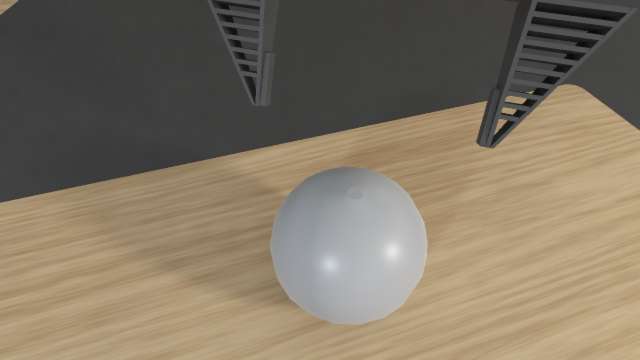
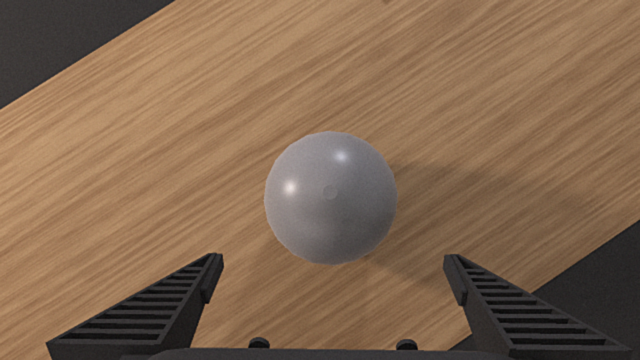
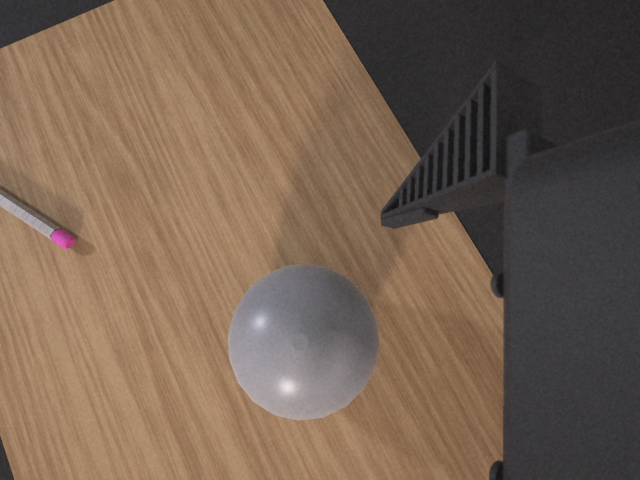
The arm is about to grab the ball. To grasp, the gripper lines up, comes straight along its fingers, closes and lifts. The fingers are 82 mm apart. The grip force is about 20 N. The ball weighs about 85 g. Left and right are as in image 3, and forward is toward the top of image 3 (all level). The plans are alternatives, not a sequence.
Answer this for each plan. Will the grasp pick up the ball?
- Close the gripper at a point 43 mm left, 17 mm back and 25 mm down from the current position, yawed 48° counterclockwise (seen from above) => No.
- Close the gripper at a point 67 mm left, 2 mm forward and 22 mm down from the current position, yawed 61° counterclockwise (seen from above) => No.
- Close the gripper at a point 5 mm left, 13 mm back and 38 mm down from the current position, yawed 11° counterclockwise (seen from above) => No.
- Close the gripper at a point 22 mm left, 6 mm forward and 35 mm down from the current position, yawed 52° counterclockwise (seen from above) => Yes.
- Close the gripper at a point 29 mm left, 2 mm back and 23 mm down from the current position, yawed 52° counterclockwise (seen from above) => No.
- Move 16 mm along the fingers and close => No.
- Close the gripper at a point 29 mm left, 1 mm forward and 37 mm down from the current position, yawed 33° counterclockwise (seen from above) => Yes.
